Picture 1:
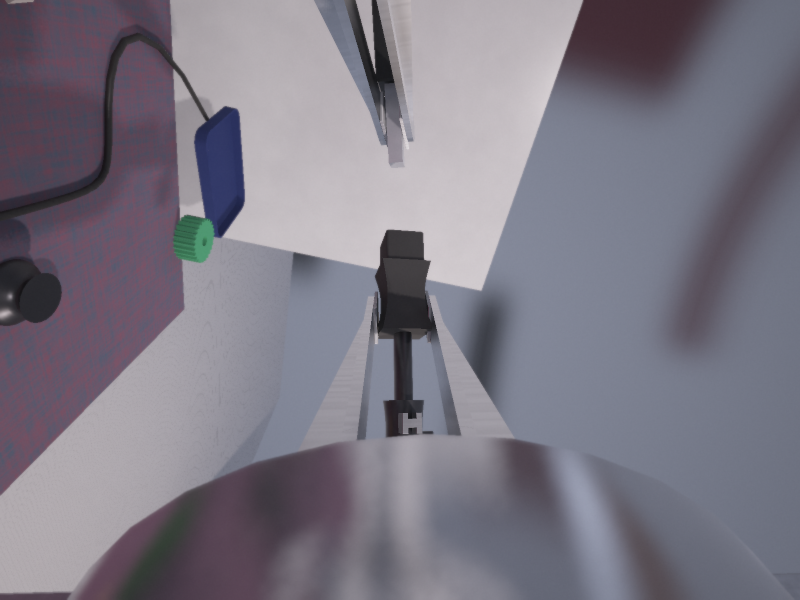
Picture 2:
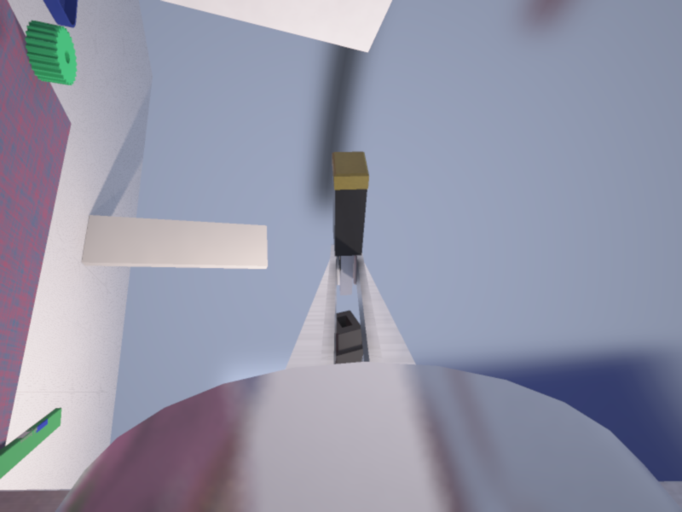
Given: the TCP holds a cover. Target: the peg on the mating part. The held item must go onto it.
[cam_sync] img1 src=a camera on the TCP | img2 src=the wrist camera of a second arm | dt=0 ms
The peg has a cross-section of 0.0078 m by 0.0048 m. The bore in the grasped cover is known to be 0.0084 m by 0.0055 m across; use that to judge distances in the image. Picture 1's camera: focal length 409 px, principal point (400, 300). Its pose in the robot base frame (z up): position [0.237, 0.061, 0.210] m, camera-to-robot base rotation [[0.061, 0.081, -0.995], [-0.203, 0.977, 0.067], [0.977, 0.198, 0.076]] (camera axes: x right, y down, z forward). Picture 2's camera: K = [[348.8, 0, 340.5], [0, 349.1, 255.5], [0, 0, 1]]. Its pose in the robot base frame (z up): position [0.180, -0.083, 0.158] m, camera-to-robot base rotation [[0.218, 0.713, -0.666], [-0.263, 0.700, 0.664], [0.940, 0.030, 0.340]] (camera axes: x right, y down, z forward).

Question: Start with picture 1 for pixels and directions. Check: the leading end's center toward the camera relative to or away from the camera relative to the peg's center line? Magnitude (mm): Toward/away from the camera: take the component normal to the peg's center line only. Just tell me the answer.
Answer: 0.2 mm toward
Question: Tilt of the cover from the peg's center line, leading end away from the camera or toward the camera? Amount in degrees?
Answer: 20° away
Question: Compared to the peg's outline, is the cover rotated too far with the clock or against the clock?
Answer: with
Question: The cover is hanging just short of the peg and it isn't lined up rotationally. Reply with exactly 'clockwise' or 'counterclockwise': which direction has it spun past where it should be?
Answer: clockwise
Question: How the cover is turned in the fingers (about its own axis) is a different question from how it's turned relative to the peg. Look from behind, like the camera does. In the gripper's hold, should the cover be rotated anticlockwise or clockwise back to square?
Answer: It should be rotated anticlockwise by 11 degrees.
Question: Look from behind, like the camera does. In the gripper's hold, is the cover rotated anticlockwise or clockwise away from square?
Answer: It's rotated clockwise by 11 degrees.
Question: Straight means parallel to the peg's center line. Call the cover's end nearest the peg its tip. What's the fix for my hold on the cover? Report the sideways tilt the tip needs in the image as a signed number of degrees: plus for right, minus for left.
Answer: -2°
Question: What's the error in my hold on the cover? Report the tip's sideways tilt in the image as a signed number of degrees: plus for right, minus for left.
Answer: 2°
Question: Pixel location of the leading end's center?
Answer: (400, 239)
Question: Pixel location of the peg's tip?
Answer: (396, 165)
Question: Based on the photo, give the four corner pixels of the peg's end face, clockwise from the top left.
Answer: (388, 163), (402, 161), (404, 167), (391, 168)
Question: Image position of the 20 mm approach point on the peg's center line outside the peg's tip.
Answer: (400, 223)
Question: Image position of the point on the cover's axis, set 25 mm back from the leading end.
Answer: (402, 308)
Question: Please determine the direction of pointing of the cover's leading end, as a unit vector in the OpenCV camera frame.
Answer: [-0.01, -0.96, 0.26]
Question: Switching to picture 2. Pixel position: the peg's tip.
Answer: (345, 287)
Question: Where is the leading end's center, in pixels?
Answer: (344, 321)
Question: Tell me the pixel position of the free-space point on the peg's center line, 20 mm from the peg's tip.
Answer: (344, 314)
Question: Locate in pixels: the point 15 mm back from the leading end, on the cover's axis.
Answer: (344, 345)
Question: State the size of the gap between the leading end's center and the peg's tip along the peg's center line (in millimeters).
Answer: 25.8
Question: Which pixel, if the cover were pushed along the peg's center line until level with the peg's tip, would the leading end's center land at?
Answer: (345, 288)
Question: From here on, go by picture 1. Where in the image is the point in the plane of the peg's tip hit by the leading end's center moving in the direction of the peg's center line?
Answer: (396, 165)
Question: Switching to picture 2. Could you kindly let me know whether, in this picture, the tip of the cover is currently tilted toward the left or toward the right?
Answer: The tip is tilted toward the left.
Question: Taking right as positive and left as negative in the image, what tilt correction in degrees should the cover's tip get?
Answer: 2°
